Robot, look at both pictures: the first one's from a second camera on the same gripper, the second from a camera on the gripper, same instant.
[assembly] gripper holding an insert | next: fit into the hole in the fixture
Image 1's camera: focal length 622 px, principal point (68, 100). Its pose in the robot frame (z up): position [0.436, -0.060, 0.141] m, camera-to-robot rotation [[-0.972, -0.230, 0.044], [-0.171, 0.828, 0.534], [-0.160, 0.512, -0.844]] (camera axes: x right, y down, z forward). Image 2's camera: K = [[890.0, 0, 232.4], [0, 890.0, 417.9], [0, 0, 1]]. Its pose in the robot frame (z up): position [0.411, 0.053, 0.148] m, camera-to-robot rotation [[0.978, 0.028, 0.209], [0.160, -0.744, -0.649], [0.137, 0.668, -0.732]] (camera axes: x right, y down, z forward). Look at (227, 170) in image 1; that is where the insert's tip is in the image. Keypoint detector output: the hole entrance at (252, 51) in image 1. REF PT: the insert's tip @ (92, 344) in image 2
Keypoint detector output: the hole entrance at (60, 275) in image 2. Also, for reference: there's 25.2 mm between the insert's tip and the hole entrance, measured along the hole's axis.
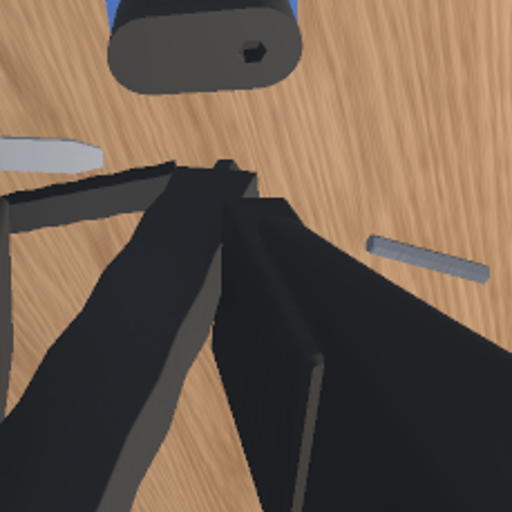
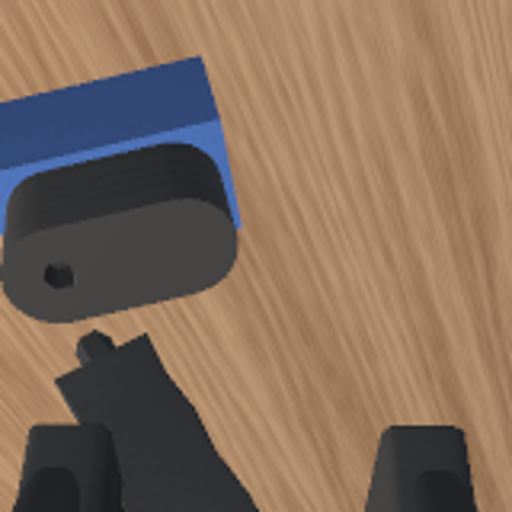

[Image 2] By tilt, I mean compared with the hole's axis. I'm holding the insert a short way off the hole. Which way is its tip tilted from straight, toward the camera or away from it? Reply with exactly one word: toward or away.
toward
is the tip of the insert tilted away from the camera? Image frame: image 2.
no
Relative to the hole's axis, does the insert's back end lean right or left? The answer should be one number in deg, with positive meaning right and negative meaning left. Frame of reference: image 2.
19
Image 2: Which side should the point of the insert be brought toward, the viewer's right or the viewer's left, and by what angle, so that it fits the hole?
The viewer's right, 19°
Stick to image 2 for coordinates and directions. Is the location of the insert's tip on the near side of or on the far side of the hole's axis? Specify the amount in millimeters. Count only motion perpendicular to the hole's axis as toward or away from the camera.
7 mm to the near side
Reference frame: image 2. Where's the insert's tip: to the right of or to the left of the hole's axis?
right
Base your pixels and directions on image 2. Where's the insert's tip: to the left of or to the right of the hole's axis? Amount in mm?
4 mm right
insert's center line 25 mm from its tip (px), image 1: (168, 276)
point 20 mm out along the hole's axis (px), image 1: (264, 114)
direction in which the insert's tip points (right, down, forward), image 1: [0.47, -0.38, 0.80]
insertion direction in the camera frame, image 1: [0.16, -0.51, 0.84]
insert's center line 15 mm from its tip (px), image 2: (143, 434)
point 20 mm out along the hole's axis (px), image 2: (59, 366)
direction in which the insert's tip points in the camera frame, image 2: [-0.45, -0.66, 0.60]
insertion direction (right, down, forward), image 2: [-0.14, -0.67, 0.73]
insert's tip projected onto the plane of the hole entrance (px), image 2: (88, 229)
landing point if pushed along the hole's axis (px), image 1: (219, 84)
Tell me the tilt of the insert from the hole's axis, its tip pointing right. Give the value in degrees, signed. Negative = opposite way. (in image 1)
17
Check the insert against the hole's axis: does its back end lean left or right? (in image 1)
left
